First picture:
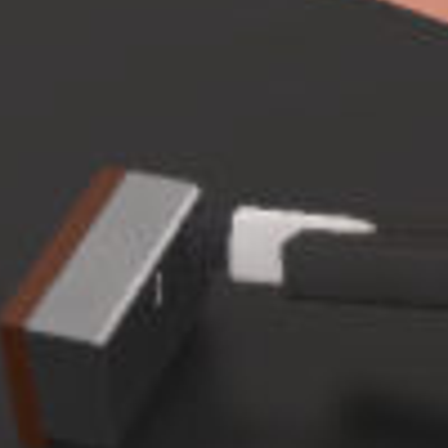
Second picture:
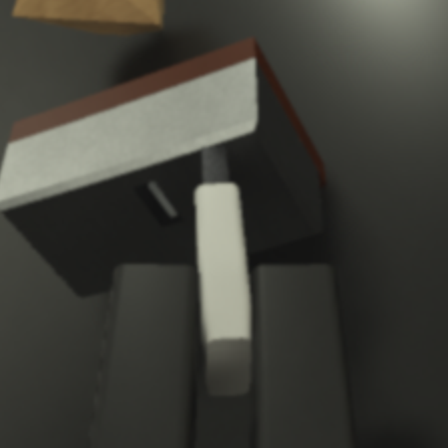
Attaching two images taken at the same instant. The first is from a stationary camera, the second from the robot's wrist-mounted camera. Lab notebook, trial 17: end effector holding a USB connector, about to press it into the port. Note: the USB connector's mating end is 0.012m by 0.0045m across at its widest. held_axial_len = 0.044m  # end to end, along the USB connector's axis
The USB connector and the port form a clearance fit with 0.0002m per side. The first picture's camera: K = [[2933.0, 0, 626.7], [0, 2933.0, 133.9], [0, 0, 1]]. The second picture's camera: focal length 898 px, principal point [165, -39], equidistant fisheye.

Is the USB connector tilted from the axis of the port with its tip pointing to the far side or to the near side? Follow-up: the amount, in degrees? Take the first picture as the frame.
near side, 2 degrees

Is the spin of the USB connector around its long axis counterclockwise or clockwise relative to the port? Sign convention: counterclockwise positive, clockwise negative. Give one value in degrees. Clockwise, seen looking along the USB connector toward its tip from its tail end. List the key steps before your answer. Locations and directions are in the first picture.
Across its tip, its midline runs from [186, 263] to [187, 213]
Matched to the port, that would run from [190, 258] to [183, 218]
So it's rolled about 25° clockwise
Answer: -25

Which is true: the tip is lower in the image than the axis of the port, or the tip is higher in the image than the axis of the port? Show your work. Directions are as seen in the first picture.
Tip at [186, 238], port at [162, 291]
Gap along the axis ≈ 0.7 mm
Pushed straight in, it lands at [184, 238]
Its miss has a component of 56.9 px toward the top of the picture
Scale that way ≈ 4.33 px/mm
Offset = 56.9 / 4.33 = 13.1 mm
Answer: higher

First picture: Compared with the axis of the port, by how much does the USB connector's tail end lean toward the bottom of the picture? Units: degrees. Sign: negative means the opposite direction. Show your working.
Tip at [186, 238]
20 mm back along its center line: [269, 246]
If it were straight, that would be at [267, 254]
The difference has a component of 8.1 px toward the top of the picture
At about 4.33 px/mm, that's 8.1 / 4.33 = 1.9 mm
Its tail end leans asin(1.9 / 20) = 5° that way, so its tip points toward the bottom of the picture
Answer: -5

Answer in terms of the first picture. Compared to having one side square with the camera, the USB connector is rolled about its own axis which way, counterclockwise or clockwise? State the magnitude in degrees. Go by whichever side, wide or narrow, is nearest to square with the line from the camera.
Can't tell exactly from this view: somewhere between 5 degrees counterclockwise and 46 degrees counterclockwise. I'd look again from closer, or from another side.

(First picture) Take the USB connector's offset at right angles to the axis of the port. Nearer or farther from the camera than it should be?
farther

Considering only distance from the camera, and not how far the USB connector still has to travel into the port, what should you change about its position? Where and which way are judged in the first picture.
Move it closer to the camera
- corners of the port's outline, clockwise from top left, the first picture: [163, 264], [169, 304], [160, 318], [155, 278]
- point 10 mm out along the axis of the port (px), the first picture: [202, 300]
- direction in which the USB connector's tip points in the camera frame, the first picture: [-0.98, -0.09, 0.18]
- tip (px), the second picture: [213, 170]
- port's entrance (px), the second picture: [158, 204]
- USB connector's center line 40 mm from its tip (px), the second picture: [227, 346]
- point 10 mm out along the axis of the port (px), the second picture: [155, 245]
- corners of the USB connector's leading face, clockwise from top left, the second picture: [200, 145], [226, 144], [225, 194], [201, 195]
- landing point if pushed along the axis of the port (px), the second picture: [213, 167]
